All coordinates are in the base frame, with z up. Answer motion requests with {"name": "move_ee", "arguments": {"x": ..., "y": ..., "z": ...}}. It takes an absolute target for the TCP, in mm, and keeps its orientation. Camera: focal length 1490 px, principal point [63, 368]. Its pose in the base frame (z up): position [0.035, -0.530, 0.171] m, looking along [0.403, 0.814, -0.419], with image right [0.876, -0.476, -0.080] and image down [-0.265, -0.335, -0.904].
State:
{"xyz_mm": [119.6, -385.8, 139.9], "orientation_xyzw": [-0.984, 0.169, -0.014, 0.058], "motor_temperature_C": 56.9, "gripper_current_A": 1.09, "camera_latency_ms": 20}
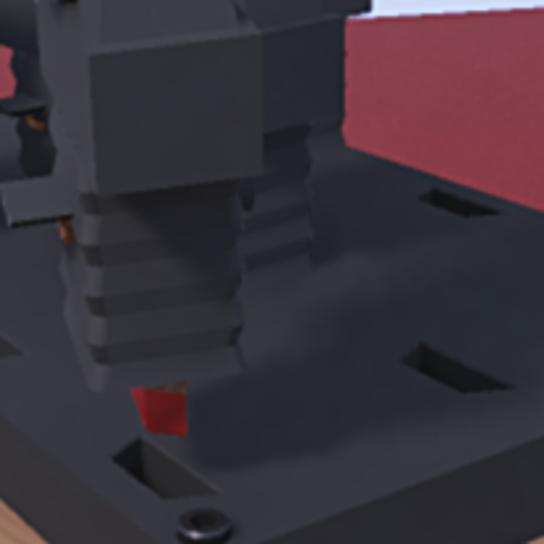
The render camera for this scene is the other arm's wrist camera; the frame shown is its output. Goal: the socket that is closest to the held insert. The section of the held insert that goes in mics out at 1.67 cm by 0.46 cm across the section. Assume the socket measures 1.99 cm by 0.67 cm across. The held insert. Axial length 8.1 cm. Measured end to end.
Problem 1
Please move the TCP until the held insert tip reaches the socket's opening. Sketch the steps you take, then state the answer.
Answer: Now at [119.6, -385.8, 139.9]
Move by [0.0, 0.0, -9.5]
x: 119.6 + 0.0 = 119.6
y: -385.8 + 0.0 = -385.8
z: 139.9 - 9.5 = 130.4
Answer: {"name": "move_ee", "arguments": {"x": 119.6, "y": -385.8, "z": 130.4}}

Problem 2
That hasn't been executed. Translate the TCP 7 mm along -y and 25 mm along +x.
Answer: {"name": "move_ee", "arguments": {"x": 144.6, "y": -392.8, "z": 139.9}}

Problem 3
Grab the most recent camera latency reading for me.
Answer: 20 ms
